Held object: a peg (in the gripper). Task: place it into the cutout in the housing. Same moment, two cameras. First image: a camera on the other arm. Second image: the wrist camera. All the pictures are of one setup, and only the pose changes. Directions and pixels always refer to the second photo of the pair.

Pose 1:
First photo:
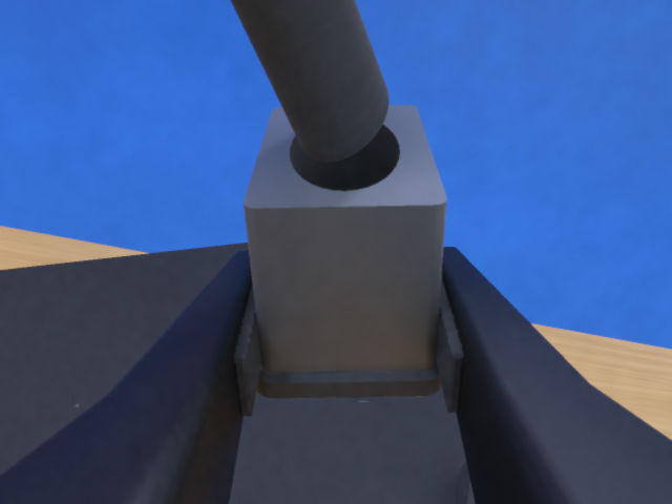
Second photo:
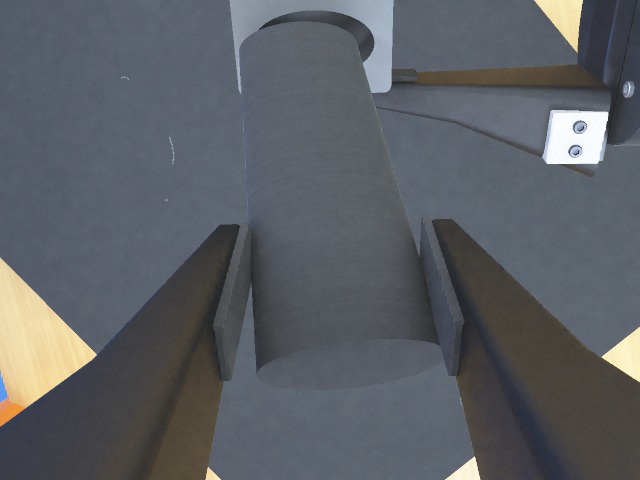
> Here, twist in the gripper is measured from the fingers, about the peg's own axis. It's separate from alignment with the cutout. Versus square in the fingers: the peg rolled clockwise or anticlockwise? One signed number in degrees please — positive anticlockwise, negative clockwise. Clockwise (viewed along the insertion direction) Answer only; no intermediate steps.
-2

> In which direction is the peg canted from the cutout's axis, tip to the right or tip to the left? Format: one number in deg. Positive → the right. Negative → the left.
-7

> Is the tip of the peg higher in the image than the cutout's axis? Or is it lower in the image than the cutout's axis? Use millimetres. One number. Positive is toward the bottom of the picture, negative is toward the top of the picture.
0.3

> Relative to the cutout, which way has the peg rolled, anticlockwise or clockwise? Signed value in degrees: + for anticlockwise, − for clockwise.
-1

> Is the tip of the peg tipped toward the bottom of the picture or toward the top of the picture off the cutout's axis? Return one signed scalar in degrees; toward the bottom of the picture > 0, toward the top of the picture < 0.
-20

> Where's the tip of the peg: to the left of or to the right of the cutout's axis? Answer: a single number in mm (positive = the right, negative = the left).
-4.1

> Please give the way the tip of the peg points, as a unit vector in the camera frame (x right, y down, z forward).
[-0.13, -0.76, 0.64]

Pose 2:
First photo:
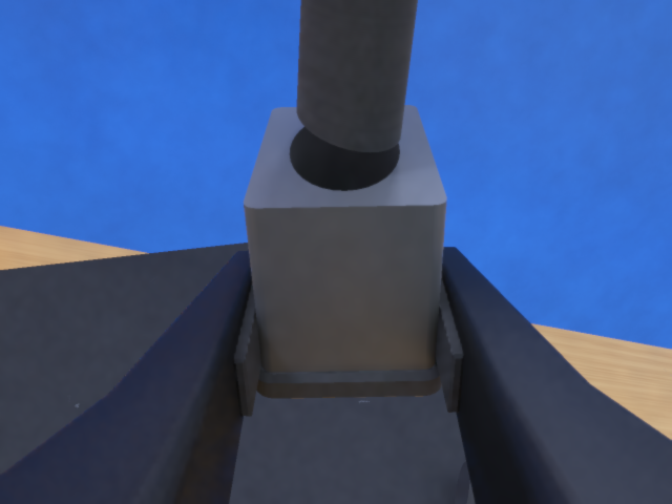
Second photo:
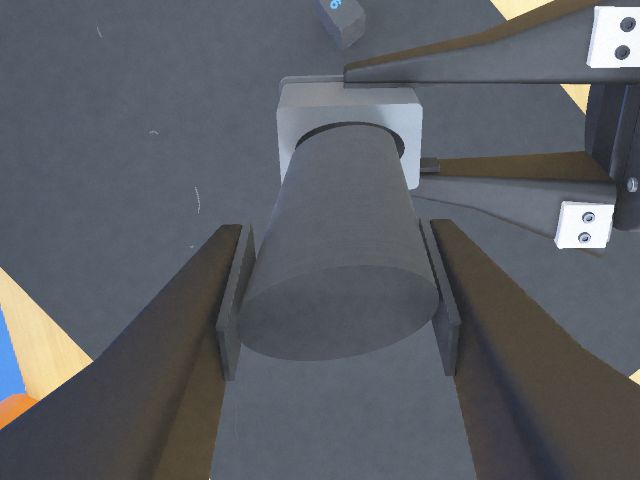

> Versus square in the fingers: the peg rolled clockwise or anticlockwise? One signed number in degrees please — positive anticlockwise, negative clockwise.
11

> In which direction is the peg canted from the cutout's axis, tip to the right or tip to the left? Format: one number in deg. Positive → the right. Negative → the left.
1

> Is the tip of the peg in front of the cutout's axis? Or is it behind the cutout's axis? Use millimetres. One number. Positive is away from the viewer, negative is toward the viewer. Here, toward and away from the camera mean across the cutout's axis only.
-0.6

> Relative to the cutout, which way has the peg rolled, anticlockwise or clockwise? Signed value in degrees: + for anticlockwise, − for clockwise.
11

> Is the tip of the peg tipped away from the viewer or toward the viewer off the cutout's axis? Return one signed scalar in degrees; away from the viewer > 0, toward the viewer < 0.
6

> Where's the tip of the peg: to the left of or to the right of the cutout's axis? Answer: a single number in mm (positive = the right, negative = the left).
-2.4

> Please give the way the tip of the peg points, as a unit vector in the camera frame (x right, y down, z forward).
[0.03, -0.40, 0.91]
